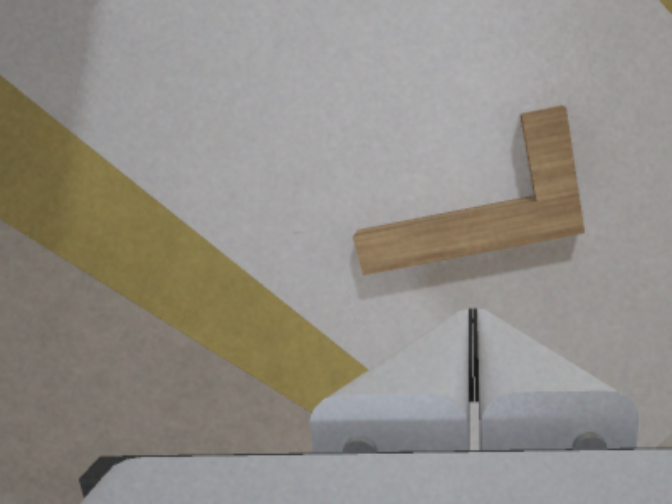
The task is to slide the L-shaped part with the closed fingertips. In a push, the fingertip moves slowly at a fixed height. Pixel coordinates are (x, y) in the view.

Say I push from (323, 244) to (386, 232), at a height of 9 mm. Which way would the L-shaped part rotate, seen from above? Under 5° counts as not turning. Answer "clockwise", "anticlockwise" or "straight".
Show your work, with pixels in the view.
In the view, it goes mostly right.
The center of mass is at (489, 211).
The push's line passes through the center of mass.
Pushing right, through the center of mass, slides it with almost no turn.
Answer: straight
